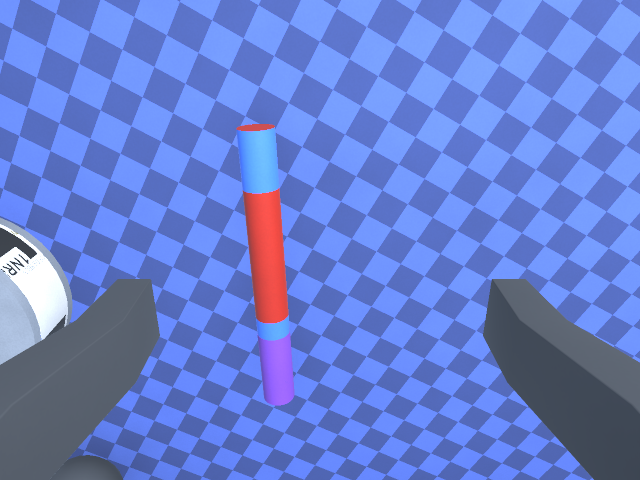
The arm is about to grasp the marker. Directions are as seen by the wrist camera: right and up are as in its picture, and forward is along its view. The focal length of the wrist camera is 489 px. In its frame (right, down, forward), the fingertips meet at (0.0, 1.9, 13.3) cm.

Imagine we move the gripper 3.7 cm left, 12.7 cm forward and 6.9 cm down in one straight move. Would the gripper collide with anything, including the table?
No.

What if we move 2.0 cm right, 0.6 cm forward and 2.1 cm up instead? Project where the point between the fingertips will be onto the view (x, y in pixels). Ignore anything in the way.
(393, 231)

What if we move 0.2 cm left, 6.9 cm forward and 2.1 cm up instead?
(314, 234)
